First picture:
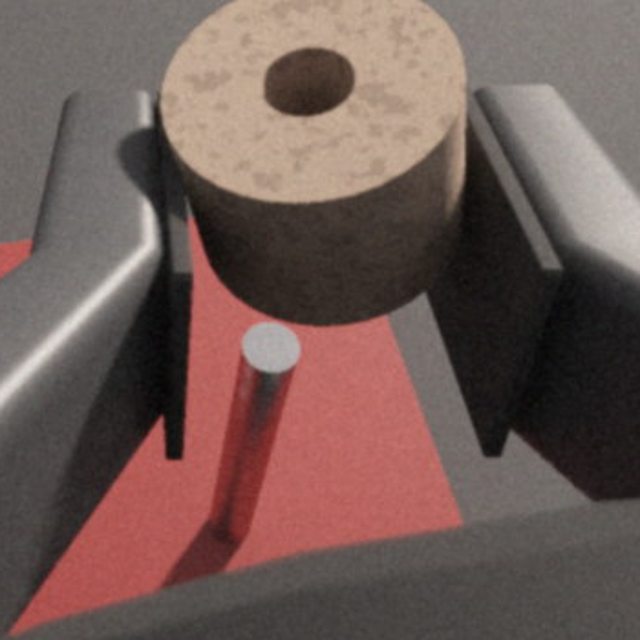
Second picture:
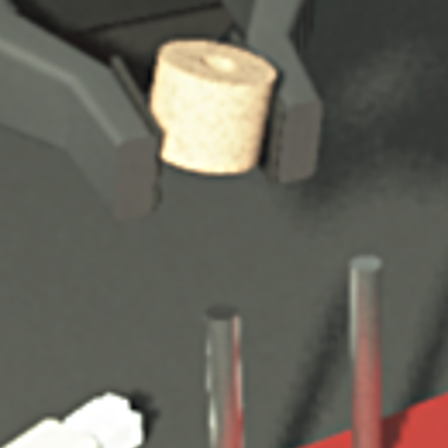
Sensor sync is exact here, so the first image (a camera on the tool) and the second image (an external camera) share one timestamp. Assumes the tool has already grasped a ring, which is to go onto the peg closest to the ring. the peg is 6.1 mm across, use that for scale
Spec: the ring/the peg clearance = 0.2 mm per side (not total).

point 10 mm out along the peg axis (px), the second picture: (219, 264)
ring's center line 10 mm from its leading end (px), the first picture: (316, 138)

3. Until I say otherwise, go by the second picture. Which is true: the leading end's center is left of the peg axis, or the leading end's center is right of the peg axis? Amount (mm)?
2 mm left
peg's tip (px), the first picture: (271, 347)
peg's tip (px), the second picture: (222, 312)
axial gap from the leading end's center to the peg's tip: 30 mm
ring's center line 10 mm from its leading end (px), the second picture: (211, 96)

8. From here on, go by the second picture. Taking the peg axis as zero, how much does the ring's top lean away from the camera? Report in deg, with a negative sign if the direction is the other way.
5

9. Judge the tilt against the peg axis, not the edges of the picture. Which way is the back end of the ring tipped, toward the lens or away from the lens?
Away from the lens
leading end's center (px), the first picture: (327, 217)

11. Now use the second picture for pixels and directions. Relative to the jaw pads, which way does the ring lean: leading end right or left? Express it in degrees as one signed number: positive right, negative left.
-14
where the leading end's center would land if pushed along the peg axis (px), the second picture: (208, 299)
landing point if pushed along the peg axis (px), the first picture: (280, 393)

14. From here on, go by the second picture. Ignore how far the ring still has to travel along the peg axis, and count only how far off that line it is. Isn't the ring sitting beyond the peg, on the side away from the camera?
Yes
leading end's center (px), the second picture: (201, 149)
